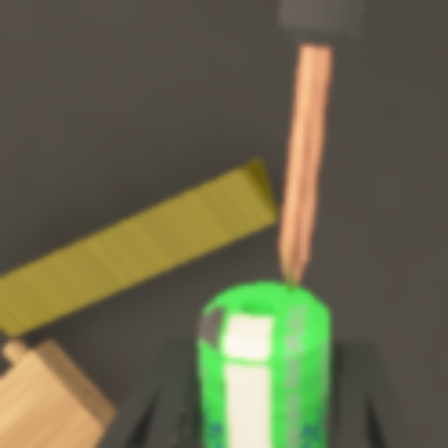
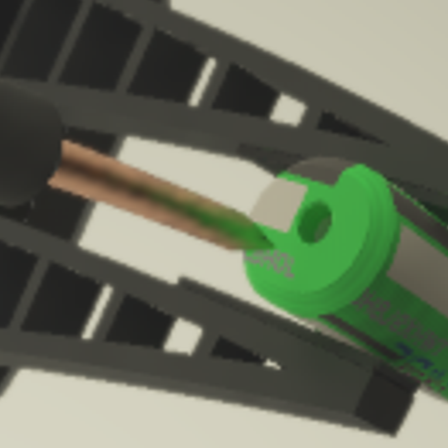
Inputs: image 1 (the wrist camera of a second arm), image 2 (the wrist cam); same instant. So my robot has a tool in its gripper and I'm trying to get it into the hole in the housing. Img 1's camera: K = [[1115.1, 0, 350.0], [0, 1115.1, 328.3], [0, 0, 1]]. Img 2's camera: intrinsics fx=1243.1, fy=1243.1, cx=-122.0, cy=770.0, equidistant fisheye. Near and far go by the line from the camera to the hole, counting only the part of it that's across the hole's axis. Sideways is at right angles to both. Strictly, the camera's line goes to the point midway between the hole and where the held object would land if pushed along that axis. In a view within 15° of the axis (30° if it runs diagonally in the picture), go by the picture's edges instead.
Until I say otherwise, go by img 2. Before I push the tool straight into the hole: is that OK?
No. Tilt the tool's back end 5 deg up in the image and 10 deg away from the camera, pivoting on its leading end. Shift the tool 3.9 mm up in the image. Then guide it straight in.
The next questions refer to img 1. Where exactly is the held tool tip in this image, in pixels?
x=290, y=293
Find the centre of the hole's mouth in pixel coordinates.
x=259, y=307
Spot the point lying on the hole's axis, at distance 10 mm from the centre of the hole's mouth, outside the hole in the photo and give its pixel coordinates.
x=257, y=229
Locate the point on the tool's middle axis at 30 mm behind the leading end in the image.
x=318, y=33
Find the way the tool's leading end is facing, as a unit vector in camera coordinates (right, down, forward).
[-0.12, 0.94, 0.31]
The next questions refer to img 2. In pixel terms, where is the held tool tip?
x=273, y=247
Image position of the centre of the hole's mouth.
x=313, y=222
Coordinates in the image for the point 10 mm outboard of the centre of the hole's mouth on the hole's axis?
x=238, y=176
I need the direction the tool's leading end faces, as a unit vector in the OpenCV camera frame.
[0.80, -0.05, 0.59]
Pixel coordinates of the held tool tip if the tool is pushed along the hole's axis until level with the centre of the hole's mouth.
x=289, y=257
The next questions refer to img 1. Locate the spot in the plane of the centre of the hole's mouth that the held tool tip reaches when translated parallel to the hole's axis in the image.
x=290, y=311
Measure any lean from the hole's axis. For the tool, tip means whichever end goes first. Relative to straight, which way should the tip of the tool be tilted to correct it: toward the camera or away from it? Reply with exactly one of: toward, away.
away
